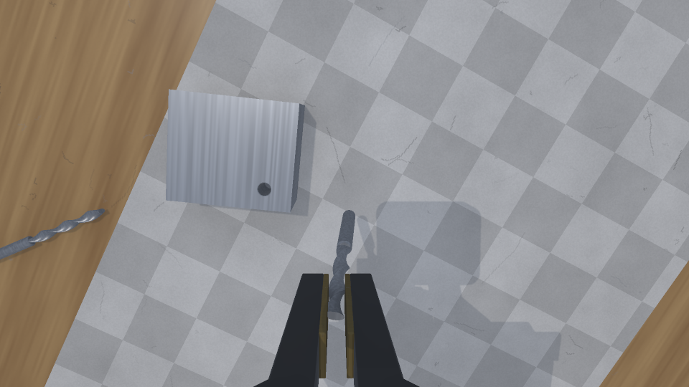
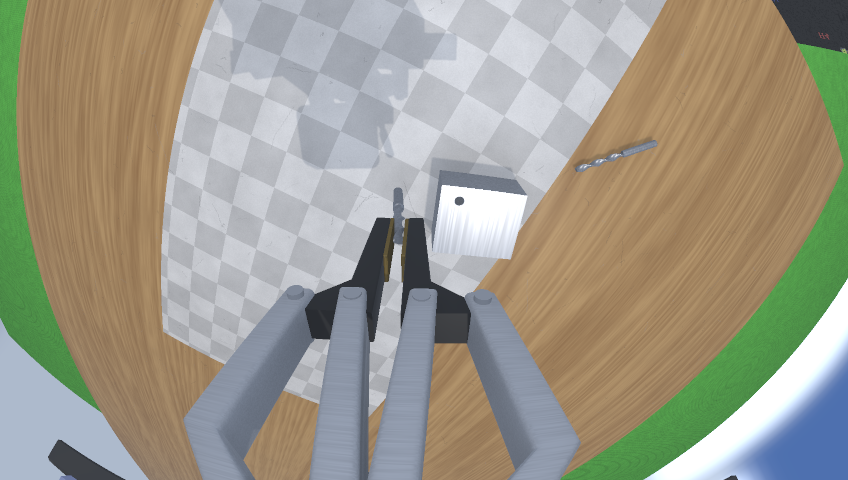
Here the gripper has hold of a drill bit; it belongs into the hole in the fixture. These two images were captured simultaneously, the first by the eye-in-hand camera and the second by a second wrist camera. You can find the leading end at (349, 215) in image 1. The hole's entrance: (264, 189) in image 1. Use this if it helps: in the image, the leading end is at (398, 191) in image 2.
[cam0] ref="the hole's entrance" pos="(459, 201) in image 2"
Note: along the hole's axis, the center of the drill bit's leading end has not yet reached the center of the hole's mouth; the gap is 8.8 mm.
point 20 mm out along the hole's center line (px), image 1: (254, 198)
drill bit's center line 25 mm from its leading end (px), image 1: (345, 240)
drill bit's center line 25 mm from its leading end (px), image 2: (398, 204)
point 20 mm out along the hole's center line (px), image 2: (463, 215)
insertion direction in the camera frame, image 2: [0.00, -0.49, 0.87]
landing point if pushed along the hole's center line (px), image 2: (399, 185)
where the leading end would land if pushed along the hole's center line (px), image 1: (348, 210)

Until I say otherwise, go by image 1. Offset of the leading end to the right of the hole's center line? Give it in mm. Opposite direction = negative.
35.0

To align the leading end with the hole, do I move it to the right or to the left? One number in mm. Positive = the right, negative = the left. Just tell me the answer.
-35.0

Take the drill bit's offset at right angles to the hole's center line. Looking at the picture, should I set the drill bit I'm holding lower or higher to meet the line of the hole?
higher

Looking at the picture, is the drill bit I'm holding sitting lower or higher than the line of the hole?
lower

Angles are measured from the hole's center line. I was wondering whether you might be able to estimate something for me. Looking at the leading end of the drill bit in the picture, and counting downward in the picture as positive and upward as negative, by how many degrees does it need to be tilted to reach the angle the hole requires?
+6°

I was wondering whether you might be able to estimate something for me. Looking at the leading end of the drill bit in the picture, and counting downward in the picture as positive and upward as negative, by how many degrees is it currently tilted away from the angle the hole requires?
-6°
